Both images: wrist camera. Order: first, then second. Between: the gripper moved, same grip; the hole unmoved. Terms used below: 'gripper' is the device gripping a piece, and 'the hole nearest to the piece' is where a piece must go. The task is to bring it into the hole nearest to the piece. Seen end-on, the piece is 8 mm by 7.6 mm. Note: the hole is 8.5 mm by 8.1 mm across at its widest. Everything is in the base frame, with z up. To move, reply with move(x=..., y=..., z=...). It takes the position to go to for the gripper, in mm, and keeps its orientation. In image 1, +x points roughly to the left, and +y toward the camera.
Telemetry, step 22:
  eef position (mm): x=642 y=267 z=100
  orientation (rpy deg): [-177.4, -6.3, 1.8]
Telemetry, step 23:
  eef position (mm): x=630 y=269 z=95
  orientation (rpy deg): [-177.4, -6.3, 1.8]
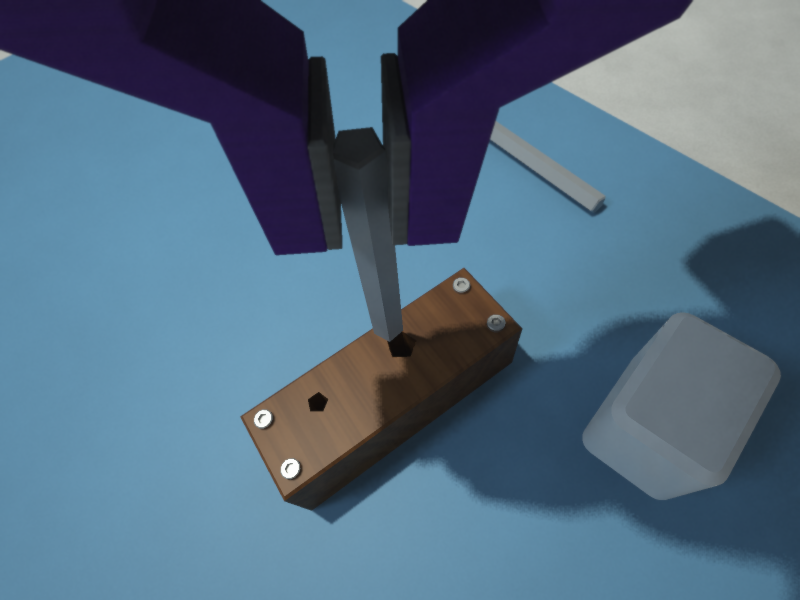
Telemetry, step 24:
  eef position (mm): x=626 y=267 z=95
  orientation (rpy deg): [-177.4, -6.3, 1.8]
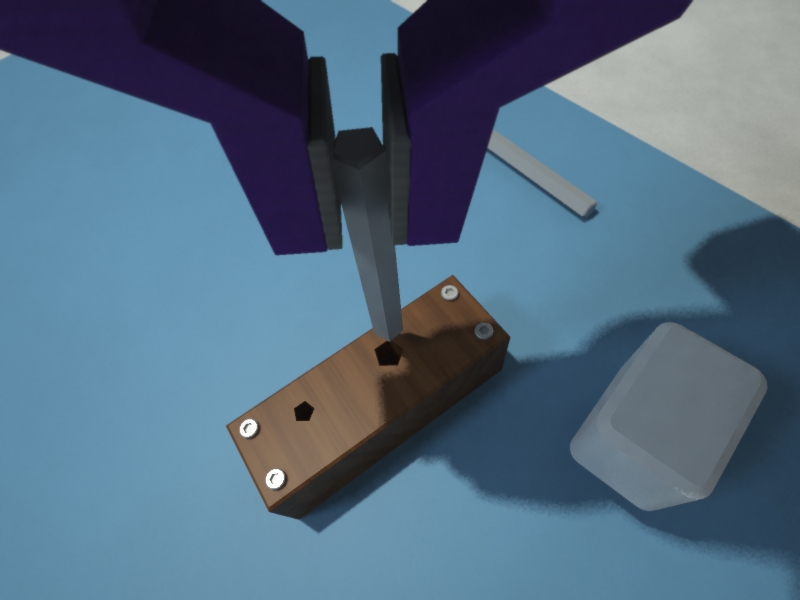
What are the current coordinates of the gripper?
x=626 y=267 z=95
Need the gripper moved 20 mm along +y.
move(x=626, y=287, z=95)
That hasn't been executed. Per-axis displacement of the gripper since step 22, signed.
x=-16 y=0 z=-5
